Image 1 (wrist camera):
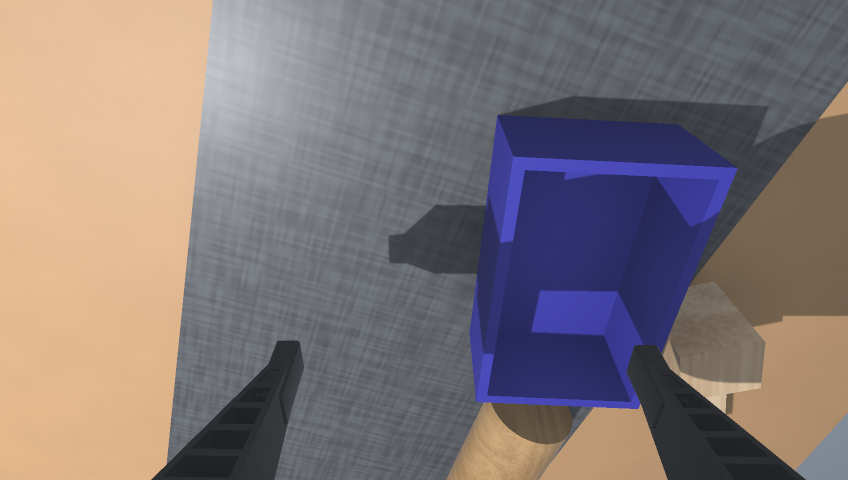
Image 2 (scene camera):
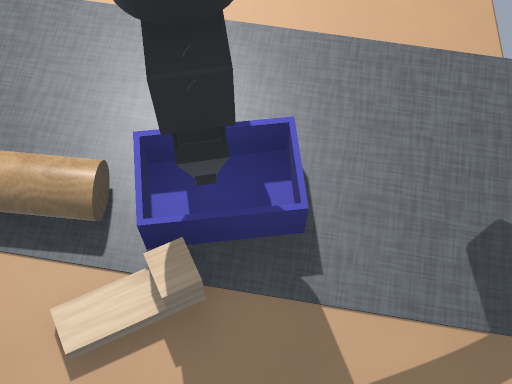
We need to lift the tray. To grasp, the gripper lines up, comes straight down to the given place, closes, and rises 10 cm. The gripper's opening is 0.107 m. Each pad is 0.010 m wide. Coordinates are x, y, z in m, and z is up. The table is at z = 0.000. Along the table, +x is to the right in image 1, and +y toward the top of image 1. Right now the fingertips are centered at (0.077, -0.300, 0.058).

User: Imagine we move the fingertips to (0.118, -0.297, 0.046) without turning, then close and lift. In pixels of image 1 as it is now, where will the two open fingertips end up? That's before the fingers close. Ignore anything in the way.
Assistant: (428, 324) and (740, 328)

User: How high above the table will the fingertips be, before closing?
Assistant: 0.046 m

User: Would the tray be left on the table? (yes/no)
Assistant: yes

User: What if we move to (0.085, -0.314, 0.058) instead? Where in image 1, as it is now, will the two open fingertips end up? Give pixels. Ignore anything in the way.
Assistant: (330, 385) and (643, 390)

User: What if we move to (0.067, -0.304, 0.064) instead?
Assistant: (269, 376) and (603, 381)

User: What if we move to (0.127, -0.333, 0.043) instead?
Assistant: (450, 390) and (726, 393)

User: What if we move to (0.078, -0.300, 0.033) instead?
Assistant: (321, 305) and (608, 308)
